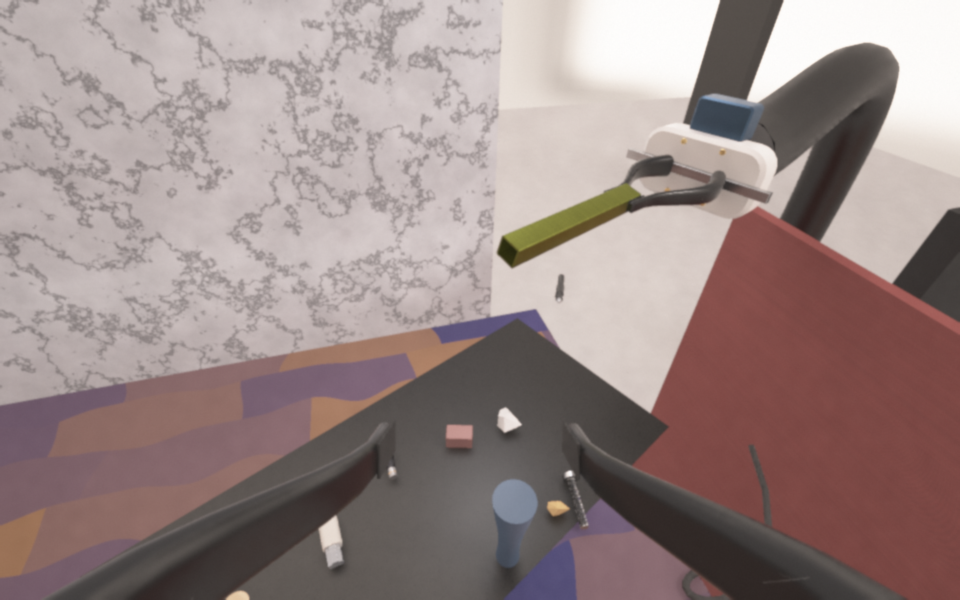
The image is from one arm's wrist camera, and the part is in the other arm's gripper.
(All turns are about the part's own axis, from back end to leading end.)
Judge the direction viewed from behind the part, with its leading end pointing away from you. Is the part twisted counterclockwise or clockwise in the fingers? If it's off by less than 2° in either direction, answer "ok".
counterclockwise

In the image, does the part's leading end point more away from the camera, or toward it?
toward

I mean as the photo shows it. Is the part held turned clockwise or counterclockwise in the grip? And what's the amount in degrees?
15° clockwise
